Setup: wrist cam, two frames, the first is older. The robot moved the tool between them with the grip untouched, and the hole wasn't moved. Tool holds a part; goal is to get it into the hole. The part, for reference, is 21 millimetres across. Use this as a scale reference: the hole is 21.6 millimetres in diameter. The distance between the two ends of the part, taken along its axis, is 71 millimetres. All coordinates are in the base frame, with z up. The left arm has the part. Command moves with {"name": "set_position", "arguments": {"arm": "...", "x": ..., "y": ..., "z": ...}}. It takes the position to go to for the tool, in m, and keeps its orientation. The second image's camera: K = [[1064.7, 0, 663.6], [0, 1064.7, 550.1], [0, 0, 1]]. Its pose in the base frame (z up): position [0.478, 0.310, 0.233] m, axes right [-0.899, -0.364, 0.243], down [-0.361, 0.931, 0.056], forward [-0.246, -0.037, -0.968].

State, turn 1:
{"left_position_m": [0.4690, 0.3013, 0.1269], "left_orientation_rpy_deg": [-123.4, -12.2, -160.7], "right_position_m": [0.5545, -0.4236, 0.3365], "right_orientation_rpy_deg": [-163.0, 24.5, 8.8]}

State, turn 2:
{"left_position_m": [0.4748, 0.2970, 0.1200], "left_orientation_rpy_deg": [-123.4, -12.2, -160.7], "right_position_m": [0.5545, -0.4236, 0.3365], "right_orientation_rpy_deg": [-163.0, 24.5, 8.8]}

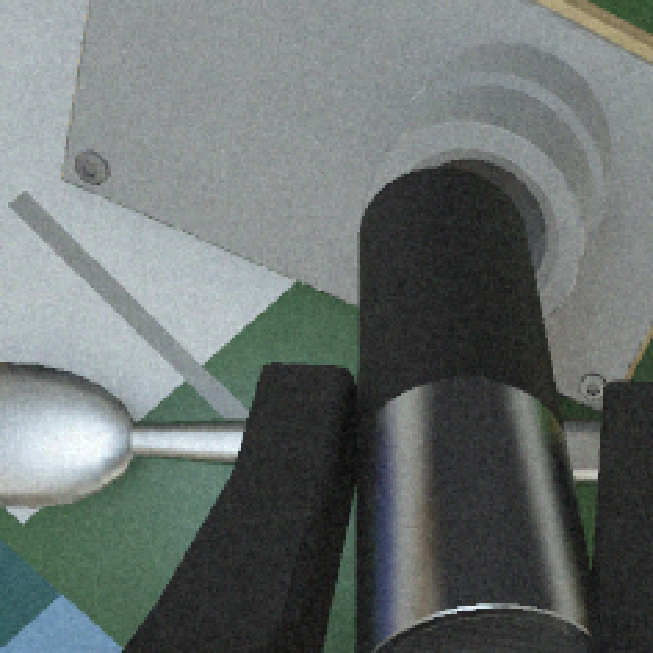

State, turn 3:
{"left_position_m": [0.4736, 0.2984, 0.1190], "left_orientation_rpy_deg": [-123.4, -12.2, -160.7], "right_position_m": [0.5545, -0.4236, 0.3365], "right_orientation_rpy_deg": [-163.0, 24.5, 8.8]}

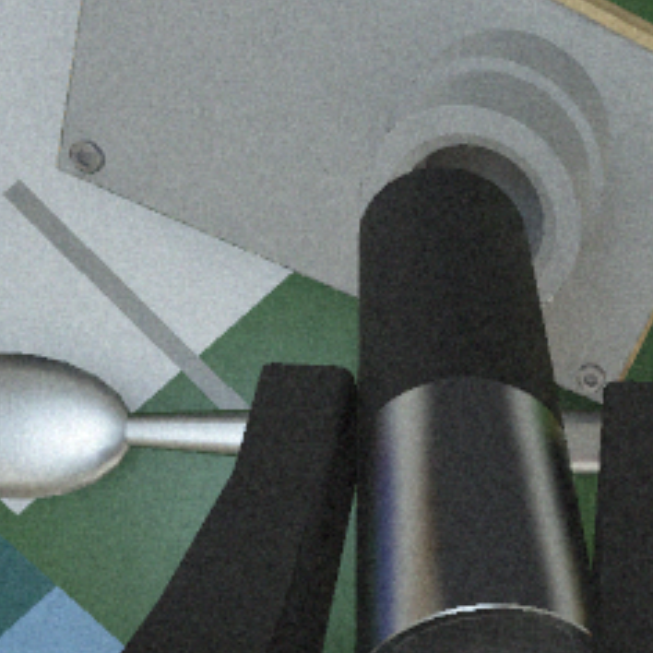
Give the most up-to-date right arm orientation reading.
[-163.0, 24.5, 8.8]

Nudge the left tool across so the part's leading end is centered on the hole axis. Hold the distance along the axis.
{"name": "set_position", "arguments": {"arm": "left", "x": 0.4723, "y": 0.3027, "z": 0.1160}}
